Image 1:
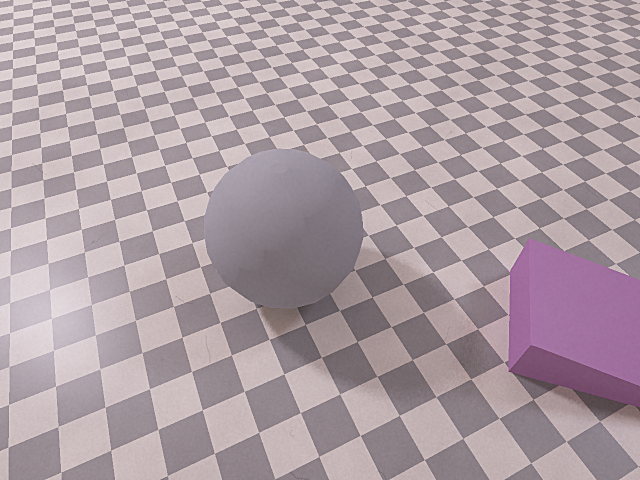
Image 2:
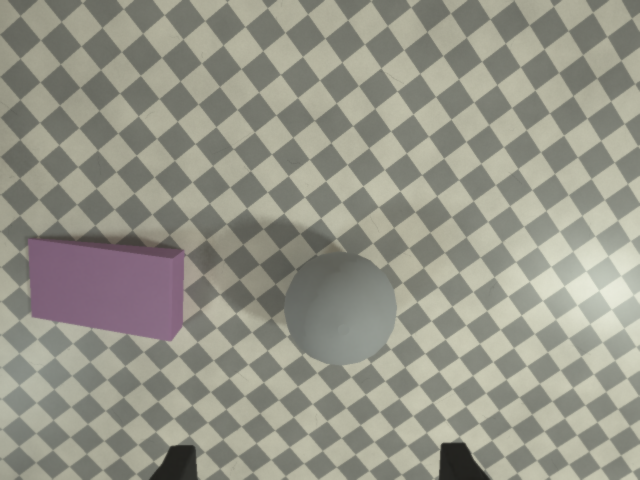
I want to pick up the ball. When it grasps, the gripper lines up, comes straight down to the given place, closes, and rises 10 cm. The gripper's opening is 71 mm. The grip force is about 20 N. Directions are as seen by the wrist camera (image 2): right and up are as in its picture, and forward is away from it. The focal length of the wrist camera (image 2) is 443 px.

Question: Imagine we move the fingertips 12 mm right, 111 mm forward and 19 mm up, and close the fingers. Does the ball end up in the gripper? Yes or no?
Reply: No
